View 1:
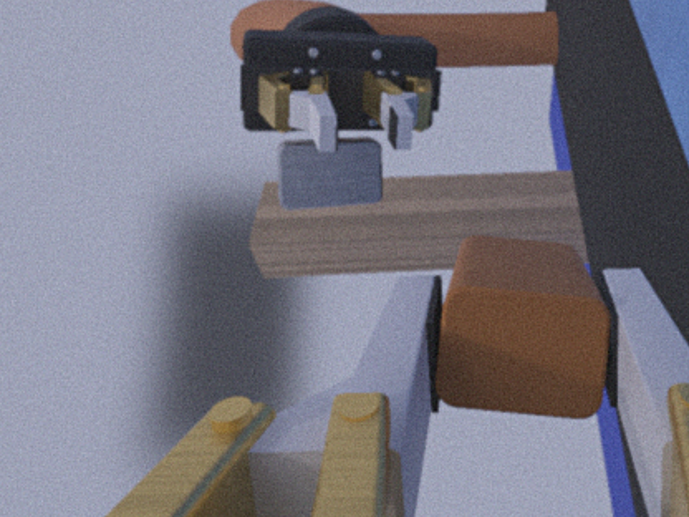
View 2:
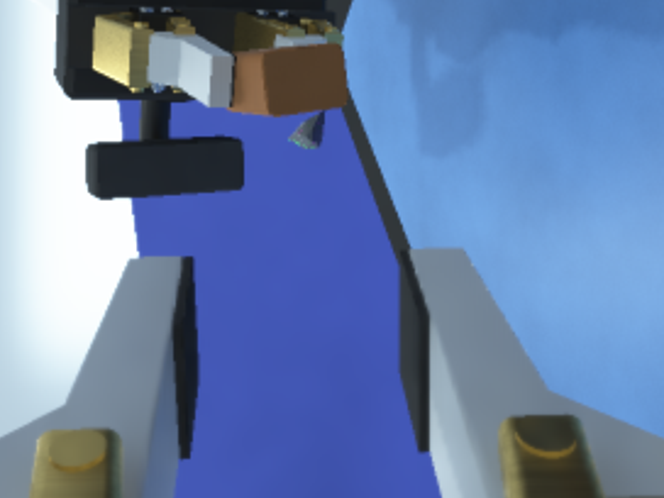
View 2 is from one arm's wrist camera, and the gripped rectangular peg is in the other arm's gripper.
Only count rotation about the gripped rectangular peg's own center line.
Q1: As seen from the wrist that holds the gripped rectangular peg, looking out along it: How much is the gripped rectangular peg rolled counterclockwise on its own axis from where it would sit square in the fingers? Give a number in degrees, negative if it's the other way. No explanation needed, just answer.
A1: -7
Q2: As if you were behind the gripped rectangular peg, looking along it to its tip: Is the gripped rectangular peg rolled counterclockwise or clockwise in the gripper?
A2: clockwise
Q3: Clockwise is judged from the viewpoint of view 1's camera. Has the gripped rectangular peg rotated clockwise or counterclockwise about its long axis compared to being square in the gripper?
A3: clockwise
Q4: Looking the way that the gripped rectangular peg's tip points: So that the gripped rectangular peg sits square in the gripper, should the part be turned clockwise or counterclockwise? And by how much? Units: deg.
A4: counterclockwise, 7°
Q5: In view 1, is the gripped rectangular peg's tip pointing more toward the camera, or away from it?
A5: away
